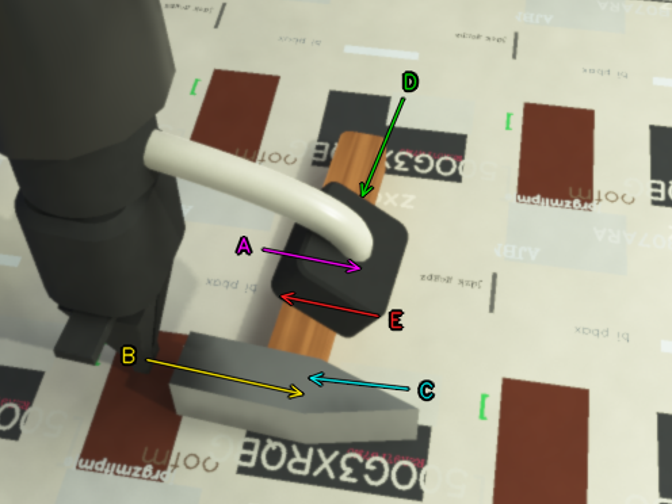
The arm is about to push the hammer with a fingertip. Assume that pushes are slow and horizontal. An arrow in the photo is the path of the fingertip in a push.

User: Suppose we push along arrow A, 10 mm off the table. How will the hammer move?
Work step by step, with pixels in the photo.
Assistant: The push goes from [263, 249] to [358, 268].
In the photo, it goes mostly right.
The center of mass is at [280, 380].
The push's line passes above the center of mass.
Pushing right, above the center of mass, turns it clockwise.
Answer: It slides, and turns clockwise by about 25° (seen from above).
